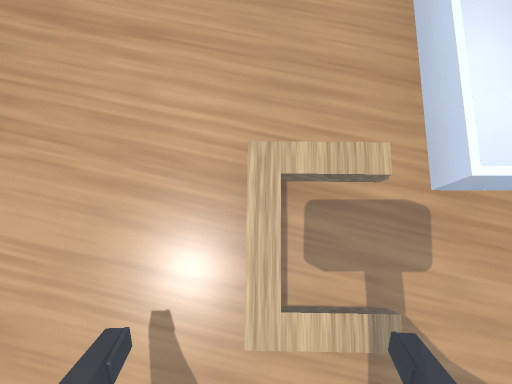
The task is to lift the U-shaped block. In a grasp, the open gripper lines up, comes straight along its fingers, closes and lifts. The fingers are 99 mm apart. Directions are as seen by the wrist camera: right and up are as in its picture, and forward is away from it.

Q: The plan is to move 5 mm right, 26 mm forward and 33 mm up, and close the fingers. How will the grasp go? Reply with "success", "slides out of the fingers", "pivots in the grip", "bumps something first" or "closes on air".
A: success

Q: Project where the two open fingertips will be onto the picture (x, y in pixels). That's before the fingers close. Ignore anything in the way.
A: (164, 239) and (377, 242)

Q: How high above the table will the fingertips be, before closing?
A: 11 mm
